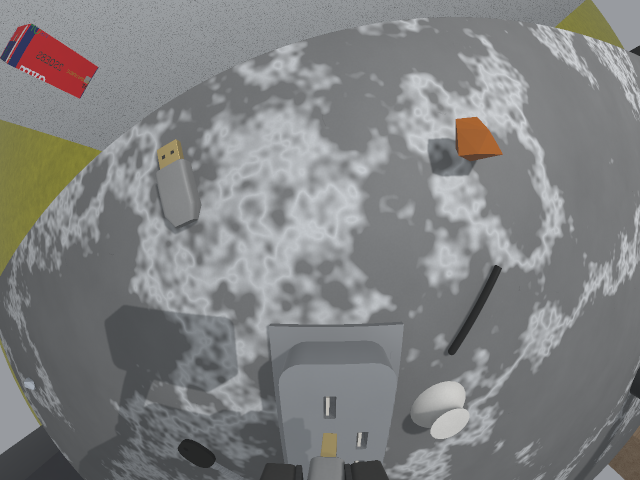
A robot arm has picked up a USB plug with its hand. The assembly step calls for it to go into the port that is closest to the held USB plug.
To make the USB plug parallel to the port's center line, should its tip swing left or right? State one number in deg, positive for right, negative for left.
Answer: -4
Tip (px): (330, 443)
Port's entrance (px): (329, 408)
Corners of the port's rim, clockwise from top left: (323, 396), (336, 396), (335, 418), (323, 418)
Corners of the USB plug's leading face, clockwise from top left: (323, 432), (337, 432), (336, 453), (323, 452)
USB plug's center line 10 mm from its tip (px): (328, 465)
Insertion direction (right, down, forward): [0.03, -0.04, 1.00]
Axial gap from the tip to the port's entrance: 19.2 mm
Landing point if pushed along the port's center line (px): (330, 409)
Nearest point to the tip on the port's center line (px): (329, 442)
